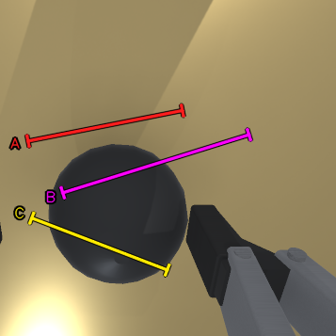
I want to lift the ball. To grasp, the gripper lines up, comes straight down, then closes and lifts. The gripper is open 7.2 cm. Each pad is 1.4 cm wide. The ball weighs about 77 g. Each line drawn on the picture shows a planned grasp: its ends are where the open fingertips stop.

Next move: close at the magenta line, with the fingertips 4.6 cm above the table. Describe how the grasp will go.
A finger hits the ball on the way in.
